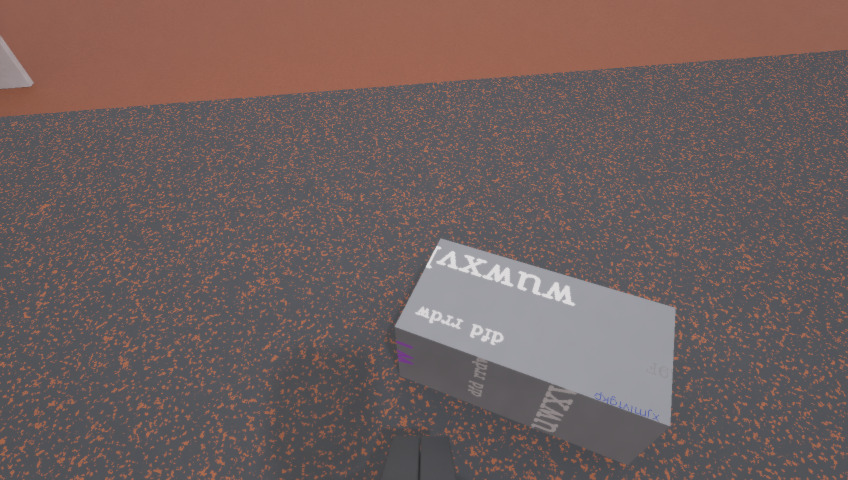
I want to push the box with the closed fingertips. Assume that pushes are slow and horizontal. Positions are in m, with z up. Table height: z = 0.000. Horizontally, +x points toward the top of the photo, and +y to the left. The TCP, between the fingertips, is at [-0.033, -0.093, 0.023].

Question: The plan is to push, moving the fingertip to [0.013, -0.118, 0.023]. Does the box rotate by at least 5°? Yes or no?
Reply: Yes
